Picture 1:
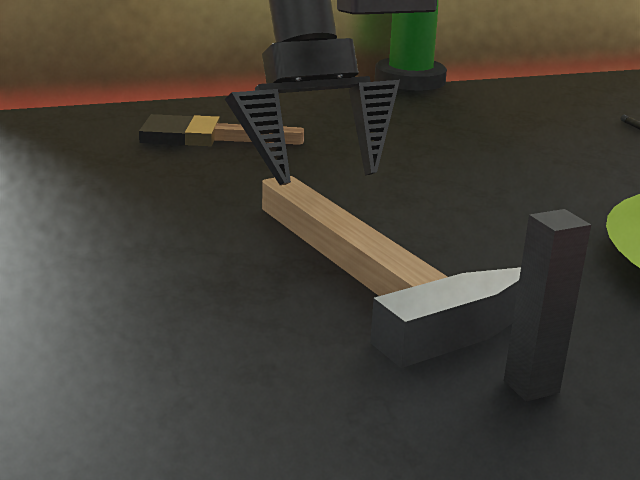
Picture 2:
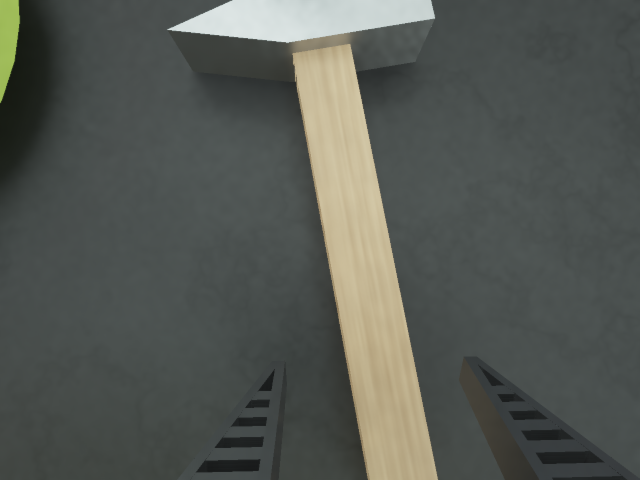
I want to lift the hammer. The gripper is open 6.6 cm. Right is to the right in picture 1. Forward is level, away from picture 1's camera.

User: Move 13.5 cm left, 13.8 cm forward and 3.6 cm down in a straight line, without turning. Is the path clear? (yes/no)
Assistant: yes
